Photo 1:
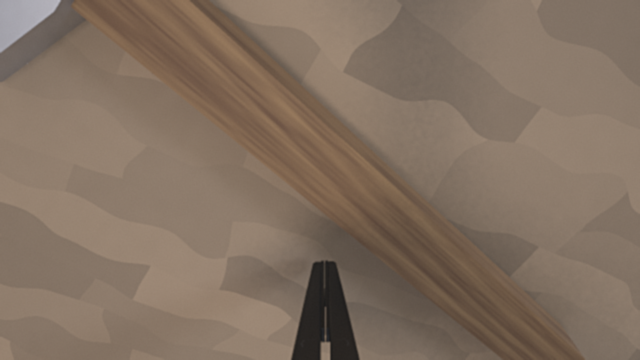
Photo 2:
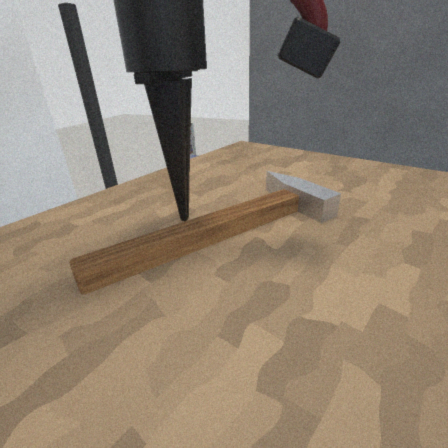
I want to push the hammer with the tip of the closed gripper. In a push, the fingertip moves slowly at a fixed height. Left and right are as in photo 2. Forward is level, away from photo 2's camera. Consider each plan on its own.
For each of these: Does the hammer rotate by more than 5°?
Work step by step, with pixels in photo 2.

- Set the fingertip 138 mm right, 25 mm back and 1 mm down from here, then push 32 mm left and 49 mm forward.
Center of mass: (290, 199)
Path: (342, 229) to (293, 205)
Looking along the push, its line passes 1 mm left of the center of mass.
That leaves almost no lever to turn it.
Answer: No

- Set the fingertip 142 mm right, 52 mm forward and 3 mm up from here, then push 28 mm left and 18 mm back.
Center of mass: (290, 199)
Path: (321, 189) to (298, 197)
The line of the push goes through the center of mass.
That leaves almost no lever to turn it.
Answer: No

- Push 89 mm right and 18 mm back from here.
Center of mass: (290, 199)
Path: (185, 219) to (284, 226)
Looking along the push, its line passes 49 mm right of the center of mass.
Pushing on the right turns it counterclockwise.
Answer: Yes
